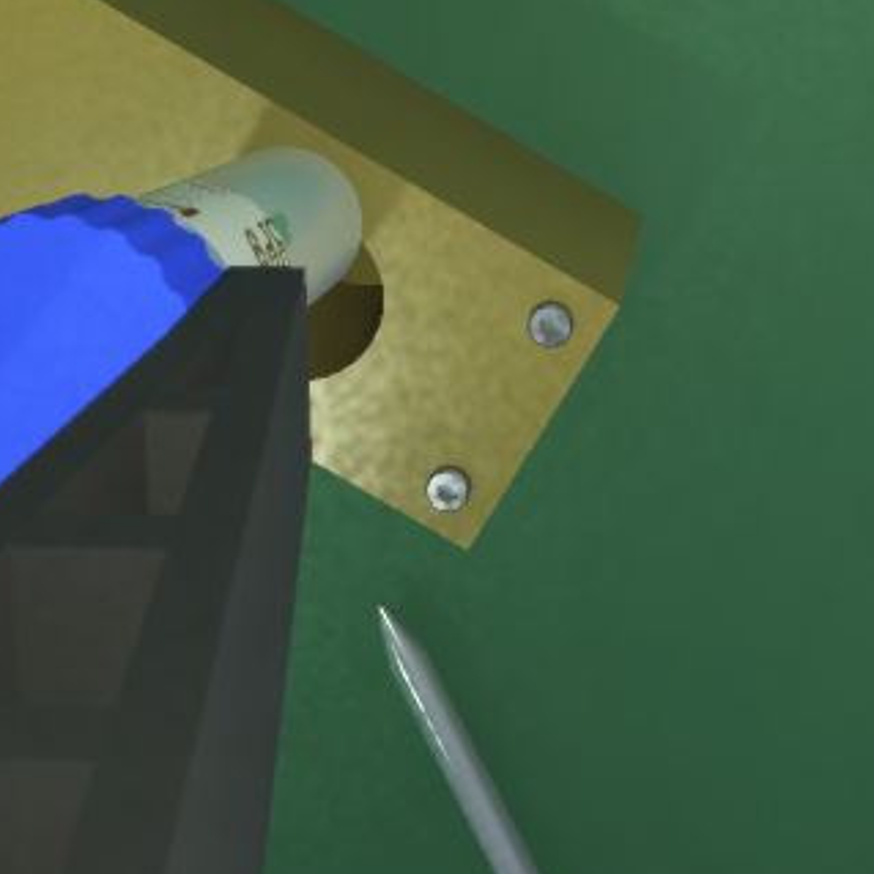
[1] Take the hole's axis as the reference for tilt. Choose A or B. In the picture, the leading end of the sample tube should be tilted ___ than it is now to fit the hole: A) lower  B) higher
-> B

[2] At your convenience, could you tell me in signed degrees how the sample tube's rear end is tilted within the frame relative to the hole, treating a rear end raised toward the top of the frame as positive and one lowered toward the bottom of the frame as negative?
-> +9.3°

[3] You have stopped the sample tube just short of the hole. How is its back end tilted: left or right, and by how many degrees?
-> Right, 2.7°

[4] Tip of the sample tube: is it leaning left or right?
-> Left.

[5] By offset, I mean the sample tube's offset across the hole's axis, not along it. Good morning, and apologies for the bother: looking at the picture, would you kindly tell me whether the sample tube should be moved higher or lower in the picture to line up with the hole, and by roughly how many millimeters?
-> Lower, by 9 mm
